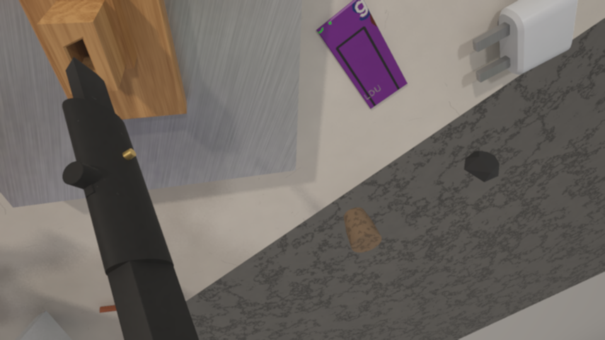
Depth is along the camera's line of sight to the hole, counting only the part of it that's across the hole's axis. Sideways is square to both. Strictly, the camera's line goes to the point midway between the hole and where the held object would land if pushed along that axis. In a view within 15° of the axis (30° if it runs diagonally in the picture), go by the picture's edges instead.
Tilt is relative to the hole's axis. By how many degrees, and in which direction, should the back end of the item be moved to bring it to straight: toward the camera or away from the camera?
4°, toward the camera
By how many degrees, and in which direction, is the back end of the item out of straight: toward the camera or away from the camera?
4°, away from the camera
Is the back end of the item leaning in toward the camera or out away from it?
away
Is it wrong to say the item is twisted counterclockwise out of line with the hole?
No
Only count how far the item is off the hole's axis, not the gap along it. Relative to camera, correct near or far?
Far
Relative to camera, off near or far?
Near
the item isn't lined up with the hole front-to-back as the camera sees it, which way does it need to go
back, away from the camera
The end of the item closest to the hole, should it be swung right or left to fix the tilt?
It should be swung right.
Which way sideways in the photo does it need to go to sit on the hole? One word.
left
